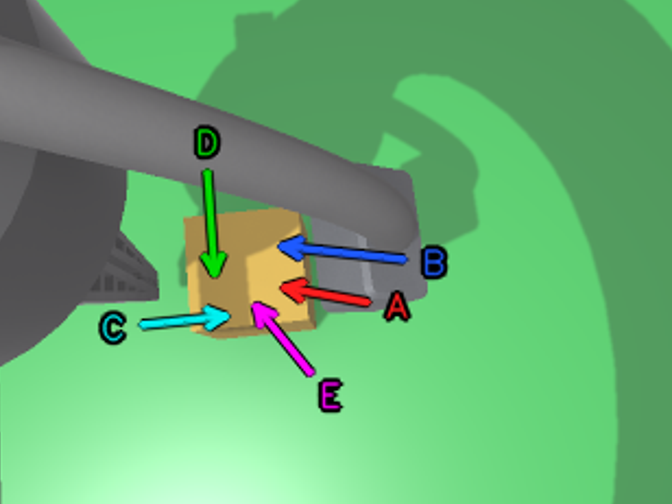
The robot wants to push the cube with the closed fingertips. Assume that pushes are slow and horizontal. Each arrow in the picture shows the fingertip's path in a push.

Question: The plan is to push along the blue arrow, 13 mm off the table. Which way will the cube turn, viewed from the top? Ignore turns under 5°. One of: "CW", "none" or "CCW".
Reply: CCW
